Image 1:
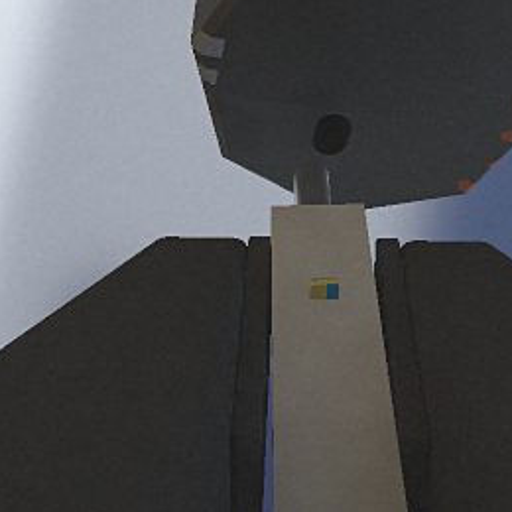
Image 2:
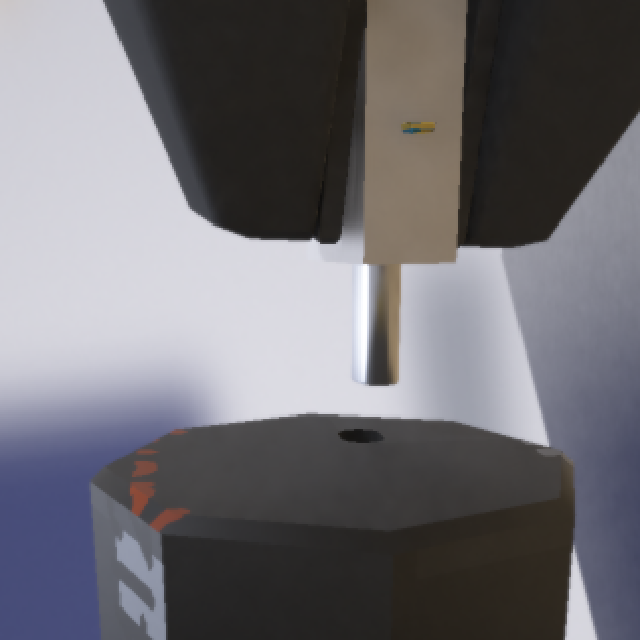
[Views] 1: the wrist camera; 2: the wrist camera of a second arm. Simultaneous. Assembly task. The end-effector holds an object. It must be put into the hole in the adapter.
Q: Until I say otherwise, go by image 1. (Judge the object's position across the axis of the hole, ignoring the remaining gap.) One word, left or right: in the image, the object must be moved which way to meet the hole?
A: right
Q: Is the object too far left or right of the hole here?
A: left
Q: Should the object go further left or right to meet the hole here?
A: right
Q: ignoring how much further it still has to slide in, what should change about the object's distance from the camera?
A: make it closer
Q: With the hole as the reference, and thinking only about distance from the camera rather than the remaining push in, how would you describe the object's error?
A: Further from the camera than the target
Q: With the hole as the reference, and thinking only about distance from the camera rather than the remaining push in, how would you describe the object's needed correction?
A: Closer to the camera
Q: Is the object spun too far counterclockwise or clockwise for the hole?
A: Counterclockwise
